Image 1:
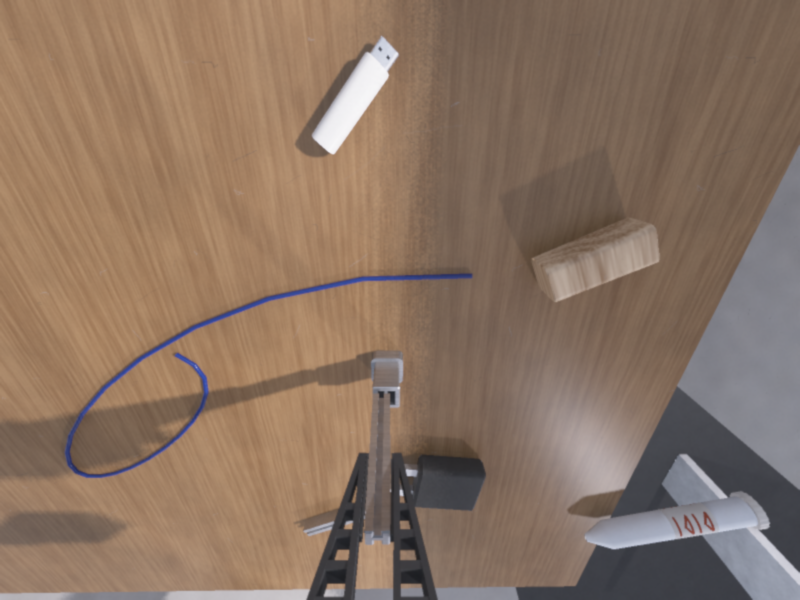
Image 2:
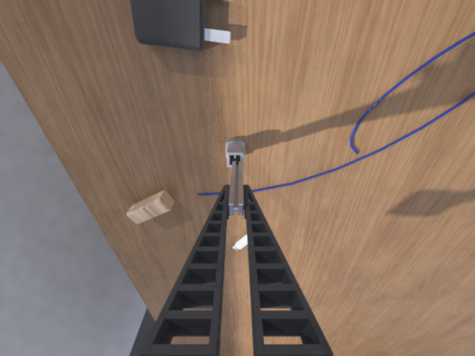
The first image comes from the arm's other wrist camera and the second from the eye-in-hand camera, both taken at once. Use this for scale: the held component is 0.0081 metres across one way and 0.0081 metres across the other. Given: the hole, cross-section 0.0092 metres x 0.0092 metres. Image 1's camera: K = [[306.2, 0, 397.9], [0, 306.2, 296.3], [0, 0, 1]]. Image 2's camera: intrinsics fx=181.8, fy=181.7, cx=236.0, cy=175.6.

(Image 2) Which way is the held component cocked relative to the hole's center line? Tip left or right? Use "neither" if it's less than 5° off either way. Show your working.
Tip at [237, 165]
50 mm back along its center line: [236, 202]
If it were straight, that would be at [237, 206]
The difference has a component of 1.5 px left
At about 1.74 px/mm, that's 1.5 / 1.74 = 0.9 mm
Its rear end leans asin(0.9 / 50) = 1° that way, so its tip points right
Final answer: neither
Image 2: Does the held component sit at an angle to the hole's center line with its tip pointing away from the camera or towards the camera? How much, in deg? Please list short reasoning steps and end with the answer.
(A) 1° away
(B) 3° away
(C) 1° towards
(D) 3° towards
If it were straight, the held component would be seen about 28° from end-on
It's seen about 25° from end-on
Its rear end leans 28 - 25 = 3° towards the camera, so its tip points away from the camera
Final answer: B
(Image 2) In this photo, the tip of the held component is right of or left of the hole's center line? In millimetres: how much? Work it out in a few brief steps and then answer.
Tip at [237, 165], hole at [235, 160]
Gap along the axis ≈ 3.6 mm
Pushed straight in, it lands at [237, 163]
Its miss has a component of 2.4 px right
Scale that way ≈ 1.21 px/mm
Offset = 2.4 / 1.21 = 2.0 mm
Final answer: right, 2.0 mm
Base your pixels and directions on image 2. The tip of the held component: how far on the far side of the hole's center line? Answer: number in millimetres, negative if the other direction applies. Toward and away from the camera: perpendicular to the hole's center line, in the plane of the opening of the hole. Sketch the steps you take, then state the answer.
Image 2: tip at [237, 165], hole at [235, 160]
Image 1: tip at [381, 398], hole at [386, 397]
Let g be the gap along the axis, d the offset away from image 2's camera, and s the offset to the right in image 2
s ≈ 2.0 mm
In image 2 it looks 4.2 mm out along the axis: 0.44 g + 0.9 d - 0.01 s = 4.2
In image 1 it looks 0.5 mm out along the axis: 0.7 g - 0.71 d + 0.02 s = 0.5
Solving: g = 3.6 mm, d = 2.9 mm
Final answer: +2.9
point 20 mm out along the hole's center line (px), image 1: [384, 431]
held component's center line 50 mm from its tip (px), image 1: [378, 515]
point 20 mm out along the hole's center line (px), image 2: [234, 172]
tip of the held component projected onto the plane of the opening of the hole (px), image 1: [382, 393]
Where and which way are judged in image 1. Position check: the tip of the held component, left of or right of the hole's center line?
left
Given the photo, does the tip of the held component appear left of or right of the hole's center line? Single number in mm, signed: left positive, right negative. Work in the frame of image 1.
+2.1
